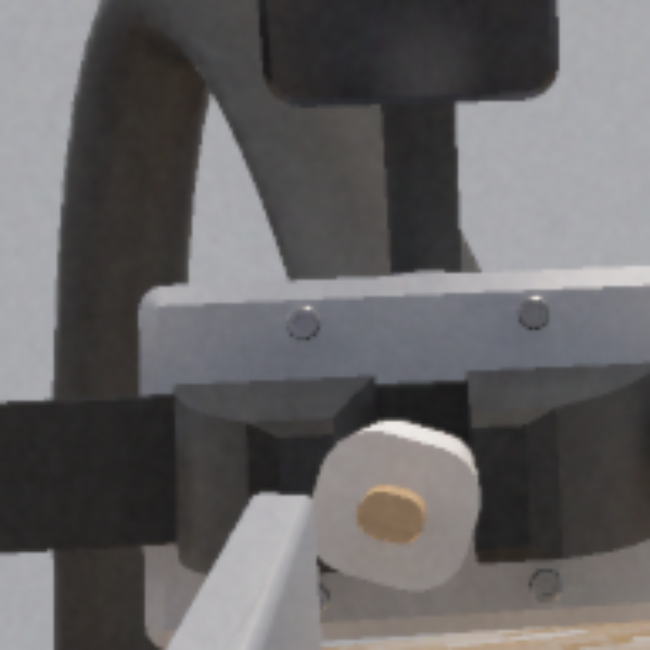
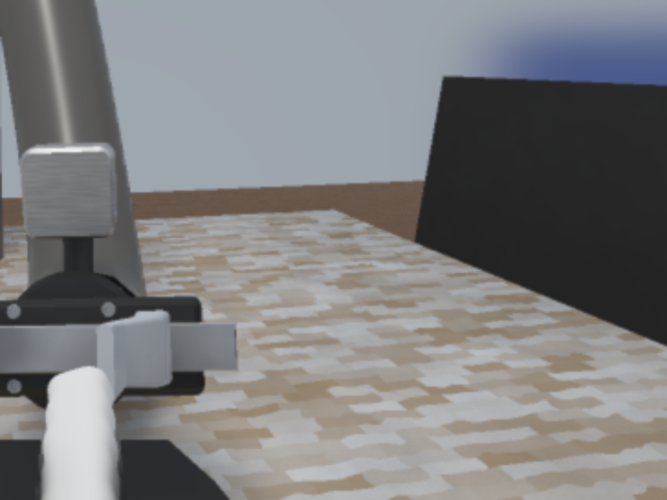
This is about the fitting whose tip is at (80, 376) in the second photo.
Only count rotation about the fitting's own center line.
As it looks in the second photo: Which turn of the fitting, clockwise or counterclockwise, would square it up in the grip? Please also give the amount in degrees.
19° clockwise
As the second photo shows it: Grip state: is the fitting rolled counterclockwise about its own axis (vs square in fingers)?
yes
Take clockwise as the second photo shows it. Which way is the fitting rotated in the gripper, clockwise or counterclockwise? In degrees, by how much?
19° counterclockwise
